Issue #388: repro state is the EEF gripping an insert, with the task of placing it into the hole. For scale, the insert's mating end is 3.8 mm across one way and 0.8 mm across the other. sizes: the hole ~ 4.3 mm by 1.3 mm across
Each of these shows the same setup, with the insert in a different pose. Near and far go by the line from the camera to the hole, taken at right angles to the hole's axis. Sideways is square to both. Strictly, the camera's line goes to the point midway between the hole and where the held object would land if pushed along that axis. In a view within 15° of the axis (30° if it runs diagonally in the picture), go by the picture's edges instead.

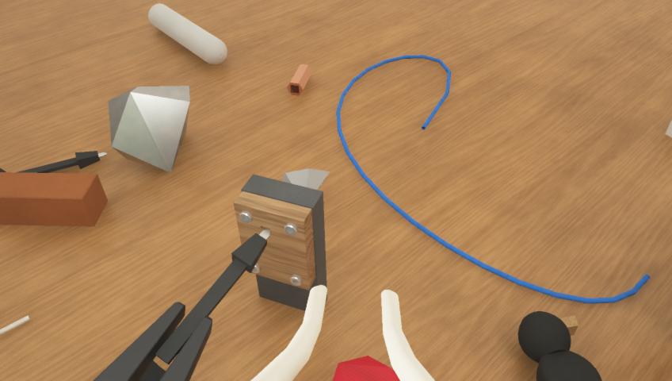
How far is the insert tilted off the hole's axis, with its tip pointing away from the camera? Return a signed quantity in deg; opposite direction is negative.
-15
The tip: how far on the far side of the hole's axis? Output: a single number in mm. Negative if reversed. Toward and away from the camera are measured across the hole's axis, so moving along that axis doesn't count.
-2
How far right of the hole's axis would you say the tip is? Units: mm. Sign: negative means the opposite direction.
2
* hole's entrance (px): (265, 228)

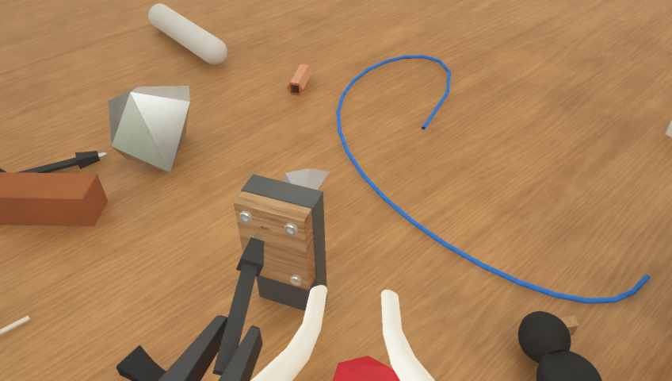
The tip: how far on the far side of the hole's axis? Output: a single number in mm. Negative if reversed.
1
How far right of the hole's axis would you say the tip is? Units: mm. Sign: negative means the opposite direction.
-1
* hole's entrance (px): (265, 228)

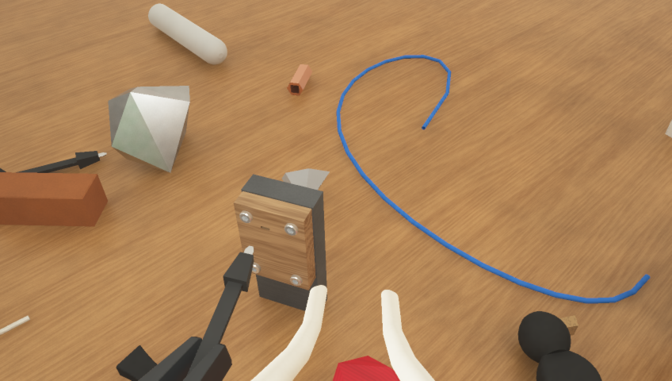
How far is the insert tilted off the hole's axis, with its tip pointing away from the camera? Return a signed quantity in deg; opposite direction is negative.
-1
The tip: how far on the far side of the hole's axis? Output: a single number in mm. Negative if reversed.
1
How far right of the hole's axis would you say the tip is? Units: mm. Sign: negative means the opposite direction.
-1
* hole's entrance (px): (265, 228)

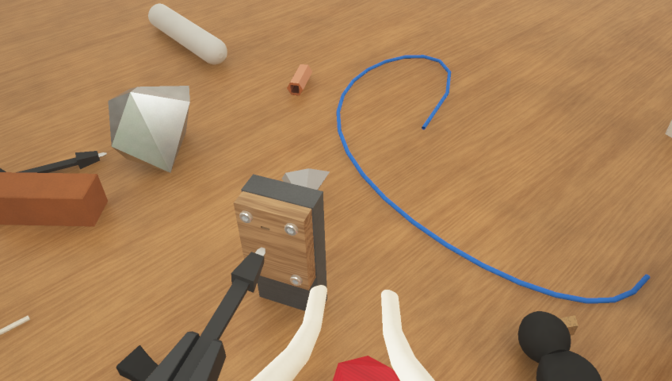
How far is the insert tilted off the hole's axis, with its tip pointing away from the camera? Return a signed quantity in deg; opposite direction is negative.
-1
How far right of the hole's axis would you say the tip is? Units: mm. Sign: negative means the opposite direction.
4
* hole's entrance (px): (265, 228)

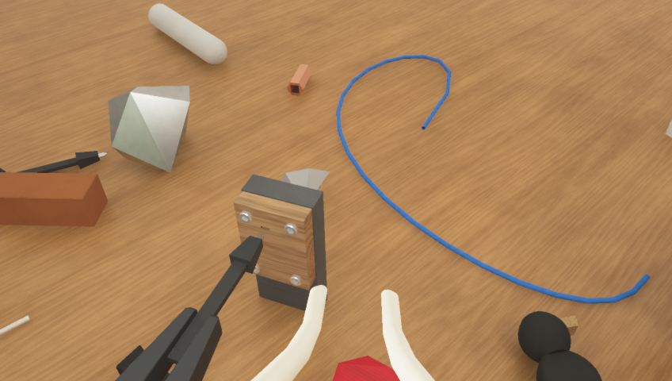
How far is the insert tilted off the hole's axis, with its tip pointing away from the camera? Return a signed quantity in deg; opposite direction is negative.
0
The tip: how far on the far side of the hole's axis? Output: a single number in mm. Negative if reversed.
0
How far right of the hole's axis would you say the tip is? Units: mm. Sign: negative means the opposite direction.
0
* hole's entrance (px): (265, 228)

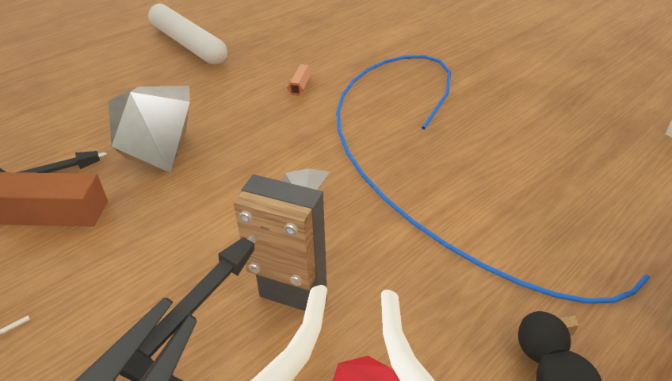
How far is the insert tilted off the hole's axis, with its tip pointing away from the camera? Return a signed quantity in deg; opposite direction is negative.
-6
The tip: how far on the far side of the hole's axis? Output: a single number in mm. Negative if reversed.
2
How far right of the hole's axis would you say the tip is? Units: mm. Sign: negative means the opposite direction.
-1
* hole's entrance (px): (265, 228)

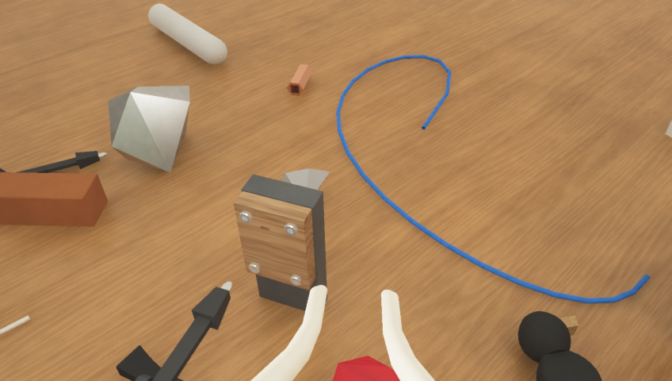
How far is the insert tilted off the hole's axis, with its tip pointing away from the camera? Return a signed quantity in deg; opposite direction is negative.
0
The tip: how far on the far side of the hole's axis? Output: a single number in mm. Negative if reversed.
2
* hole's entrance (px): (265, 228)

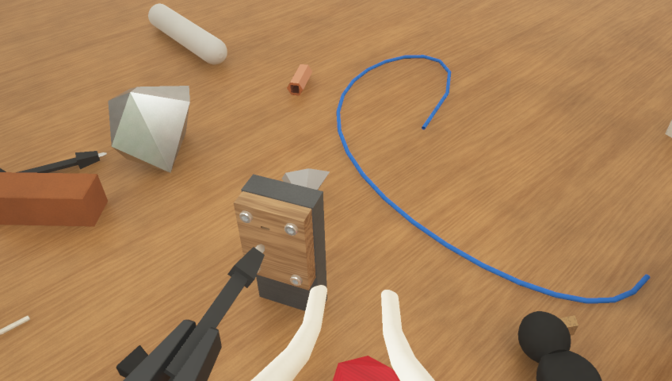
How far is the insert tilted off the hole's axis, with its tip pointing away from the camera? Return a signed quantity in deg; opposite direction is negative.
3
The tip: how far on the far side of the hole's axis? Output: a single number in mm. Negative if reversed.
-2
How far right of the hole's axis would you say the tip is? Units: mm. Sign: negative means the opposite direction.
3
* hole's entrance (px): (265, 228)
